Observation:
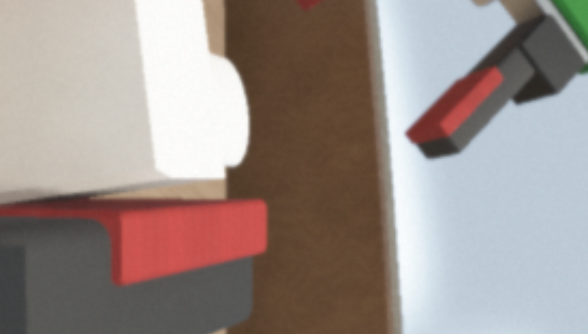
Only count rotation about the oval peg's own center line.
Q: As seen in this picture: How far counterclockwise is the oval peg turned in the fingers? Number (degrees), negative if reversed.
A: +8
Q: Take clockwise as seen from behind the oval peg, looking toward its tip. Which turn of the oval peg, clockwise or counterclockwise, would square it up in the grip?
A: Clockwise
